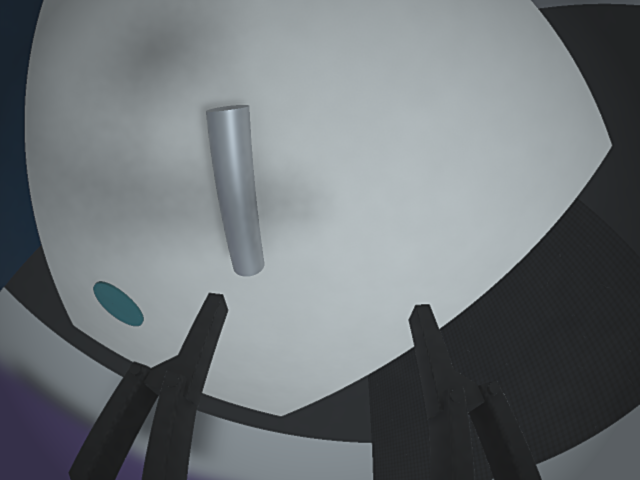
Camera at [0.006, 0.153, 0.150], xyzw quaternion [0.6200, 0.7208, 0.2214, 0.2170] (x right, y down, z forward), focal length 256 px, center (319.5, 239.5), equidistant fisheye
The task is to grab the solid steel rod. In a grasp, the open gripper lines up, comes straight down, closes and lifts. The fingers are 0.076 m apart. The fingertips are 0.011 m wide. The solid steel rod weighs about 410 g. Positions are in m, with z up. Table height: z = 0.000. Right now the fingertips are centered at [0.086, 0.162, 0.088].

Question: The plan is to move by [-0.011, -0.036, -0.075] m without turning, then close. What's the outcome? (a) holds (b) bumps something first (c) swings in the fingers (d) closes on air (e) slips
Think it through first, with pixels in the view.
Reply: Open fingertips: [210, 189] and [330, 192]
Their height above the table: 0.013 m
Way in: clear.
The fingers overlap it by 0.012 m from their tips.
Width at the pads: 0.024 m
Once gripped, the pads press on it about 5° from head-on.
Weight: about 410 g
Center of mass: [237, 197], 0.006 m horizontally from the middle of where it's gripped
The pads can hold that.
Answer: a

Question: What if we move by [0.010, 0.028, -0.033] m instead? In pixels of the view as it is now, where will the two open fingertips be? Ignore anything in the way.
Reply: [298, 275] and [436, 280]

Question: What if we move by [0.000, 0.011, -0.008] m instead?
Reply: [255, 293] and [430, 300]

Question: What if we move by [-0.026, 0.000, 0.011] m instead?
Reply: [206, 275] and [448, 287]

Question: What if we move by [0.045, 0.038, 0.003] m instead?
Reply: [305, 369] and [439, 366]
